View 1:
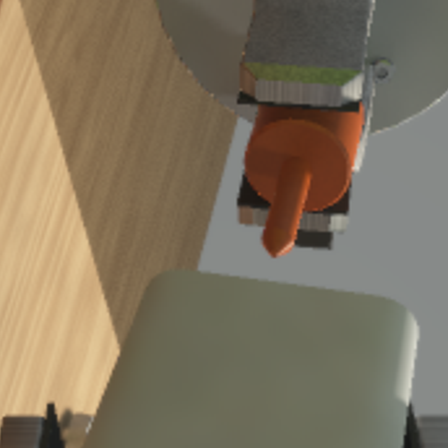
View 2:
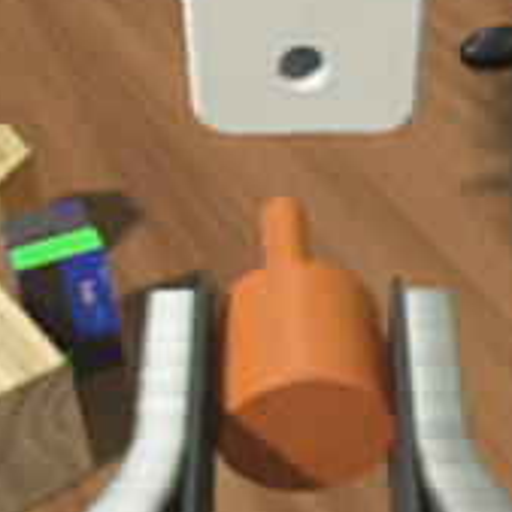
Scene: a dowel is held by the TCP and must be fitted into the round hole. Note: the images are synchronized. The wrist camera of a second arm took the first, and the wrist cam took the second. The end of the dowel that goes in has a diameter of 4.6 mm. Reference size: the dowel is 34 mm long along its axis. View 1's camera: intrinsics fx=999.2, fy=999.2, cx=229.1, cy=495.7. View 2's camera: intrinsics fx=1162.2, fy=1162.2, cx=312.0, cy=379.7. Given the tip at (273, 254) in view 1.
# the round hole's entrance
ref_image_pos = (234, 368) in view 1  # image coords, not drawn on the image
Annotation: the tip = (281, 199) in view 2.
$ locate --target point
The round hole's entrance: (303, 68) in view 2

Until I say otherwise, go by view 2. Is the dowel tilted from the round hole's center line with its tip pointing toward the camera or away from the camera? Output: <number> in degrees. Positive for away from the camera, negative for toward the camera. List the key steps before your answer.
If it were straight, the dowel would be seen about 38° from end-on
It's seen about 38° from end-on
Its rear end leans 38 - 38 = 0°
So: 0
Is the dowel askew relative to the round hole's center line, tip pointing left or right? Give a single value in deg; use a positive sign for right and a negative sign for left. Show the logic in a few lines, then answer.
Tip at (281, 199)
30 mm back along its center line: (304, 406)
If it were straight, that would be at (283, 407)
The difference has a component of 20.6 px right
At about 11.07 px/mm, that's 20.6 / 11.07 = 1.9 mm
Its rear end leans asin(1.9 / 30) = 4° that way, so its tip points left
So: -4
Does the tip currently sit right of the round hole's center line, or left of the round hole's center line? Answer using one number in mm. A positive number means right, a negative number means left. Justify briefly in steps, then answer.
Tip at (281, 199), round hole at (303, 68)
Gap along the axis ≈ 25.9 mm
Pushed straight in, it lands at (280, 67)
Its miss has a component of 22.8 px left
Scale that way ≈ 8.12 px/mm
Offset = 22.8 / 8.12 = 2.8 mm
So: -2.8
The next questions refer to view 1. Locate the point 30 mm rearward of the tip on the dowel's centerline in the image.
(308, 126)
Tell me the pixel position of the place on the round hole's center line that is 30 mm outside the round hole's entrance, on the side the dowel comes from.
(278, 220)
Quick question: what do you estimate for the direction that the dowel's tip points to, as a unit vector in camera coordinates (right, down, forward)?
[-0.21, 0.80, -0.56]
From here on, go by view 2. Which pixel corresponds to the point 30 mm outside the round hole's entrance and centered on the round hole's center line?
(308, 224)
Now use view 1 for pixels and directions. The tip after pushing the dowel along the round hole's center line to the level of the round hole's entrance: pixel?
(235, 384)
